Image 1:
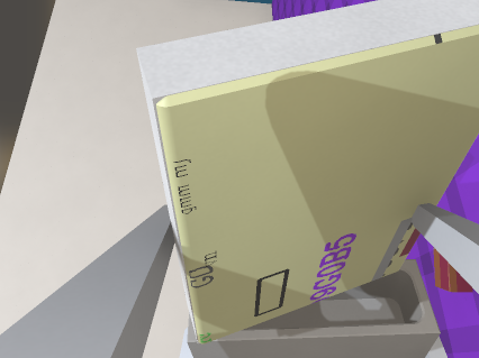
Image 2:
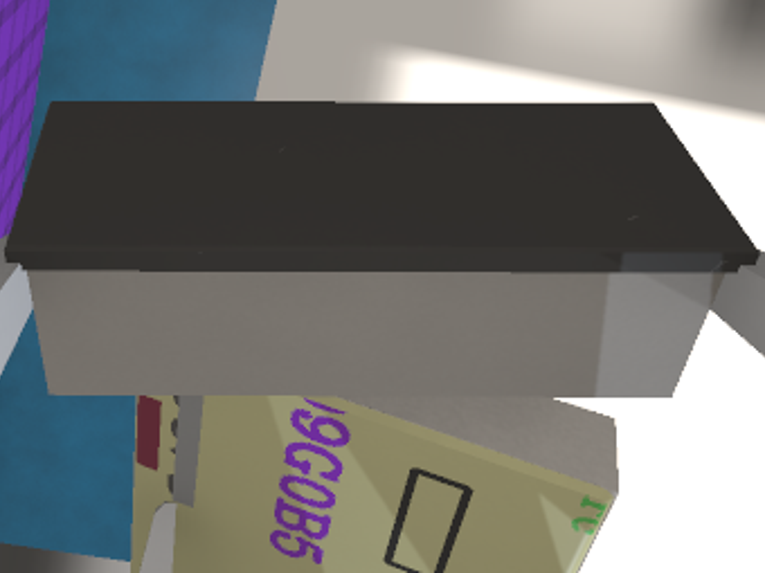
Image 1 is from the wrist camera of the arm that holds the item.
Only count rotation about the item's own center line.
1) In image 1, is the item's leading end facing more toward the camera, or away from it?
away
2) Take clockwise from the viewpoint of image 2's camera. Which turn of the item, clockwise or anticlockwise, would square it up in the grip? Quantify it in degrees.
19.0° anticlockwise
